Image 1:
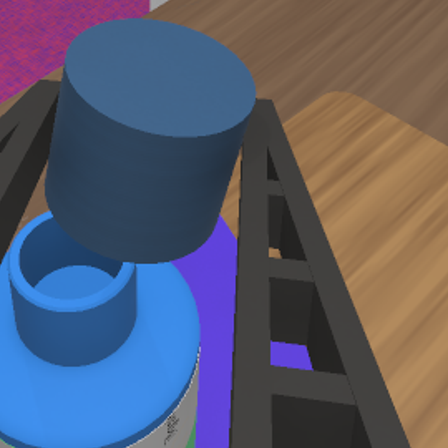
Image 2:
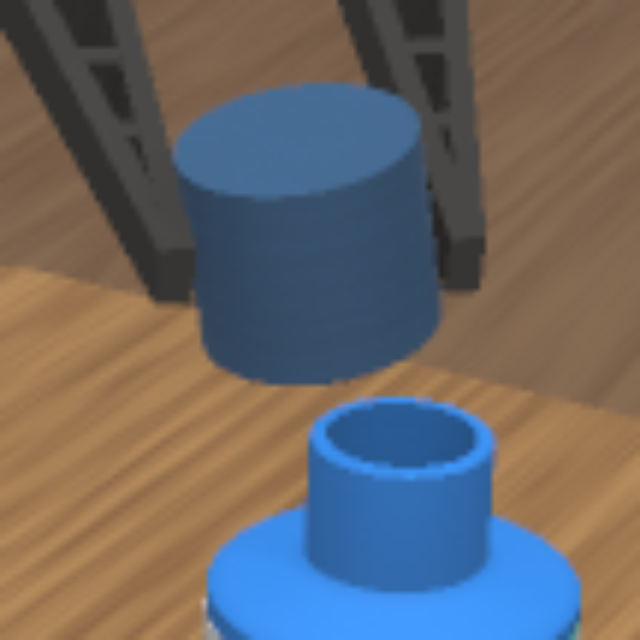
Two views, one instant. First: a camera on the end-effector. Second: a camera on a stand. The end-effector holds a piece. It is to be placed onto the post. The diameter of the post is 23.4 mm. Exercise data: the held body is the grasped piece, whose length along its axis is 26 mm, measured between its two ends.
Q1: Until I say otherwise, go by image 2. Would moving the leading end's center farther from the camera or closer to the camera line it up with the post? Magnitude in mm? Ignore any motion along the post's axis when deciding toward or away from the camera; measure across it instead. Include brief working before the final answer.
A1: Image 2: leading end at (322, 324), post at (402, 434)
Image 1: leading end at (131, 194), post at (71, 253)
Let g be the gap along the axis, d the offset away from image 2's camera, and s the offset to the right in image 2
s ≈ -10.6 mm
In image 2 it looks 13.0 mm out along the axis: 0.91 g + 0.42 d + 0.01 s = 13.0
In image 1 it looks 8.5 mm out along the axis: 0.64 g - 0.68 d + 0.37 s = 8.5
Solving: g = 15.9 mm, d = -3.3 mm
So: Farther, 3.3 mm

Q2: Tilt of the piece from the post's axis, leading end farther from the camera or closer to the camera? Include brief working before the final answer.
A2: If it were straight, the piece would be seen about 67° from end-on
It's seen about 61° from end-on
Its rear end leans 67 - 61 = 6° closer to the camera, so its leading end points farther from the camera
So: Farther

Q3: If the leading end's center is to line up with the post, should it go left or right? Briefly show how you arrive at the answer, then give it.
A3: Leading end at (322, 324), post at (402, 434)
Gap along the axis ≈ 16.0 mm
Pushed straight on, it lands at (317, 442)
Its miss has a component of 84.9 px left
Scale that way ≈ 7.97 px/mm
Offset = 84.9 / 7.97 = 10.7 mm
So: Right

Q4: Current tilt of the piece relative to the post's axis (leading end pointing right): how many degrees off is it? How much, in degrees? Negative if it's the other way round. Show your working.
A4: Leading end at (322, 324)
20 mm back along its center line: (302, 182)
If it were straight, that would be at (329, 173)
The difference has a component of 26.2 px left
At about 8.21 px/mm, that's 26.2 / 8.21 = 3.2 mm
Its rear end leans asin(3.2 / 20) = 9° that way, so its leading end points right
So: 9
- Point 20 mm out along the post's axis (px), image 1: (65, 174)
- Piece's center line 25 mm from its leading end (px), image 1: (159, 76)
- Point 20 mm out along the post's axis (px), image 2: (410, 287)
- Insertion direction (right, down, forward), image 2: [-0.06, 0.95, 0.29]
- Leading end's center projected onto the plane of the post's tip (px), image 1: (133, 256)
